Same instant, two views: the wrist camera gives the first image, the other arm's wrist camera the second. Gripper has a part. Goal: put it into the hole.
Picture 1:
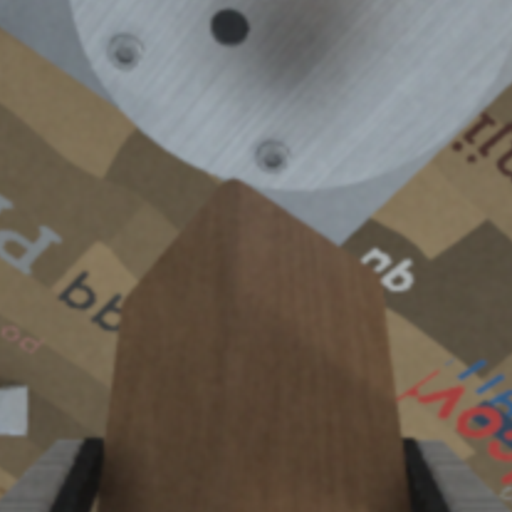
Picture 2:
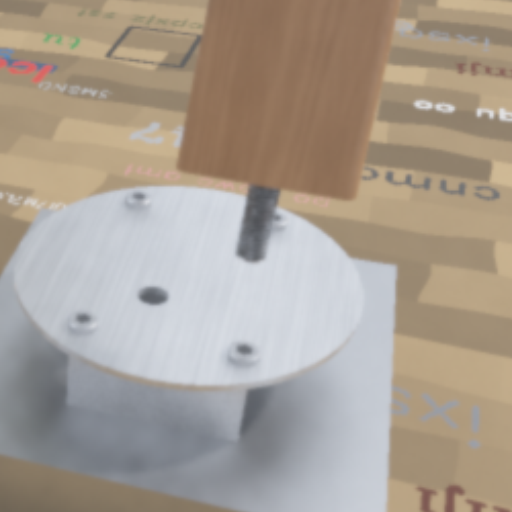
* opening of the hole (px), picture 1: (229, 27)
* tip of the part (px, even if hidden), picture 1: (250, 226)
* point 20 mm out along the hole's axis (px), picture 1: (215, 77)
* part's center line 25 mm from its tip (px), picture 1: (250, 312)
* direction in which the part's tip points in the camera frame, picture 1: [0.00, -0.52, 0.85]
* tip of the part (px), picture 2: (250, 256)
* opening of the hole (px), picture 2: (153, 295)
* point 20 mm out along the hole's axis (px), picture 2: (160, 218)
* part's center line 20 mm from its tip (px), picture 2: (271, 156)
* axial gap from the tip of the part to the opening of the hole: 25 mm
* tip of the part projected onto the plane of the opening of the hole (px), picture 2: (232, 358)
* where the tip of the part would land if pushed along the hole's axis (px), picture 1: (262, 152)

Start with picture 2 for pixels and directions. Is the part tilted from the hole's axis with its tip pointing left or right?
left

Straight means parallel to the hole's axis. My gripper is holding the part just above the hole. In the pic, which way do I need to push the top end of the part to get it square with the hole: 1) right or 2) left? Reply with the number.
2

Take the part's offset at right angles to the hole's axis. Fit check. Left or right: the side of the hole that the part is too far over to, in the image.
Right

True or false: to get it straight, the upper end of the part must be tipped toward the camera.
True

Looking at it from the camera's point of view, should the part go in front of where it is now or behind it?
behind

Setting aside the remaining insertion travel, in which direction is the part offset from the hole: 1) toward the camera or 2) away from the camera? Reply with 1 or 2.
1
